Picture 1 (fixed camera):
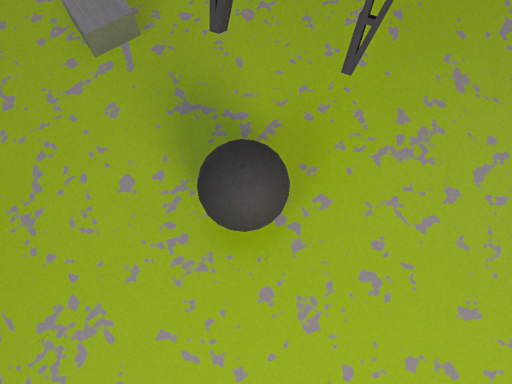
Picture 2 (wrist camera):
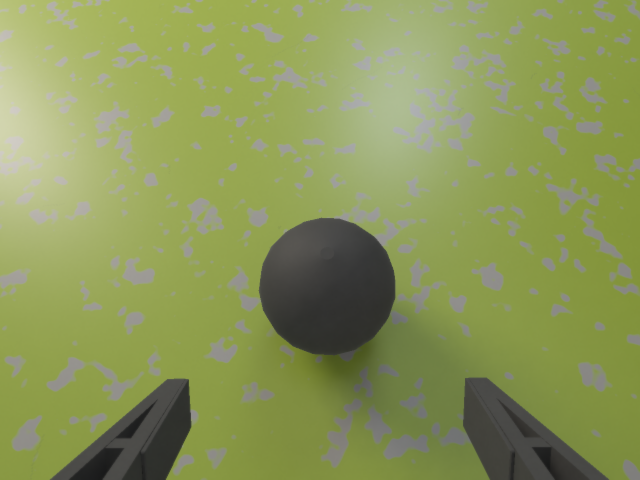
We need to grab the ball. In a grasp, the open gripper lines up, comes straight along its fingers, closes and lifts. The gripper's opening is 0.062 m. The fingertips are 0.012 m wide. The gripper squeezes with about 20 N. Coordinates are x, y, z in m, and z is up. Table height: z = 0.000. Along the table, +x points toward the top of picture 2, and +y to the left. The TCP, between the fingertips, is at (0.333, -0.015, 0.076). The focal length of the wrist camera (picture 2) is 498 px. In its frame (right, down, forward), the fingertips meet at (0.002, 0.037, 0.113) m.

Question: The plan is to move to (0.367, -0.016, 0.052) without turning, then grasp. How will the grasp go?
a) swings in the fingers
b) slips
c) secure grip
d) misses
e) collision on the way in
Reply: d

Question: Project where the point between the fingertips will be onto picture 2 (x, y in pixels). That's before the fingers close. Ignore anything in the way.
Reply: (330, 303)

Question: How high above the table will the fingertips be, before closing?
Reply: 0.052 m

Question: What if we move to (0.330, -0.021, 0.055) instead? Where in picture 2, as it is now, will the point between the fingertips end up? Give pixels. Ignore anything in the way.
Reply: (350, 432)

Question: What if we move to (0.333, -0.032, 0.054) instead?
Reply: (389, 420)

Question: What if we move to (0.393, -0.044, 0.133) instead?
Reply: (475, 4)
